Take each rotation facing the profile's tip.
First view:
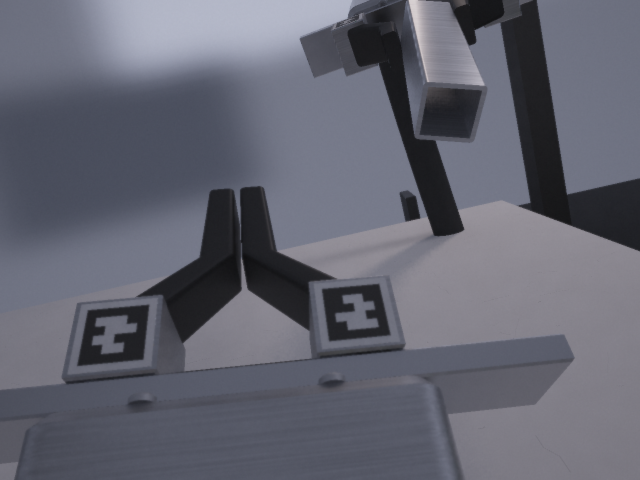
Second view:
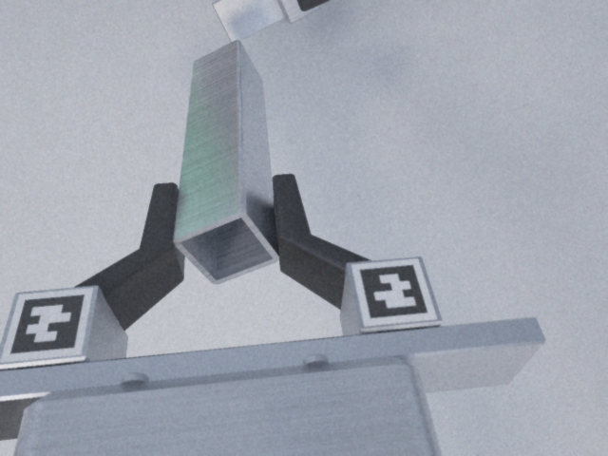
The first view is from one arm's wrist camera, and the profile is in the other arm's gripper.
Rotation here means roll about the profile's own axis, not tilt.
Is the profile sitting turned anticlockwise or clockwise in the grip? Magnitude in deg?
clockwise, 24°
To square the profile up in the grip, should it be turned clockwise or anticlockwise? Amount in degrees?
anticlockwise, 24°
